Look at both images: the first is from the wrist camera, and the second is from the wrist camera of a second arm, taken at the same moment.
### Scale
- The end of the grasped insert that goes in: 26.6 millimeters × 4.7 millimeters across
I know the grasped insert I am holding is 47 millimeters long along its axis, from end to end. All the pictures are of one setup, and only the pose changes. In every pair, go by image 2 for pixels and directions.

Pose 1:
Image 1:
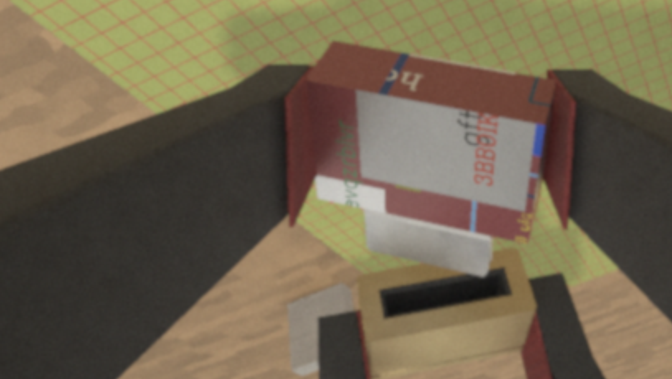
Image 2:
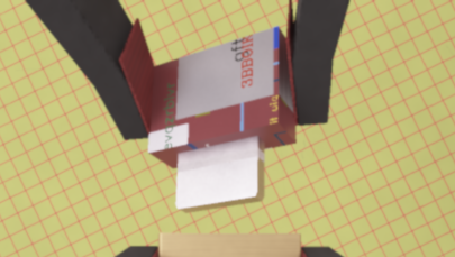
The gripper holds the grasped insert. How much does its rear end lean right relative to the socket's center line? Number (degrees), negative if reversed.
1

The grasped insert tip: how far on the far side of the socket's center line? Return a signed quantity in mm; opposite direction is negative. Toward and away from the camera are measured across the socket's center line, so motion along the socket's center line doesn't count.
4.7

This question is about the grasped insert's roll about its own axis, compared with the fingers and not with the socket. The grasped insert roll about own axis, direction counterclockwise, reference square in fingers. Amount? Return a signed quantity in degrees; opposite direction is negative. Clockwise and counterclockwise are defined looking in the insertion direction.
-16

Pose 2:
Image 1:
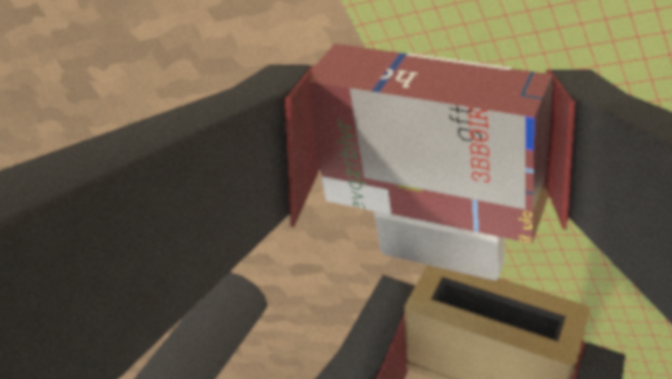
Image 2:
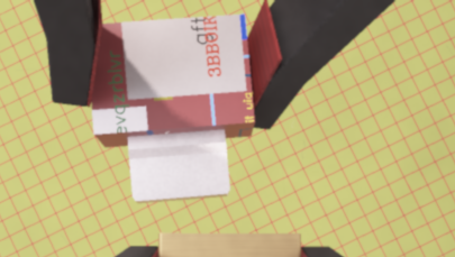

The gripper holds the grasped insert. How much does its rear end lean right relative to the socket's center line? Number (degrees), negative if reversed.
-5

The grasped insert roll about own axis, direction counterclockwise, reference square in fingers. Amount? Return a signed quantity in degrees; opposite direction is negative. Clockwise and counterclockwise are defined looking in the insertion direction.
-20
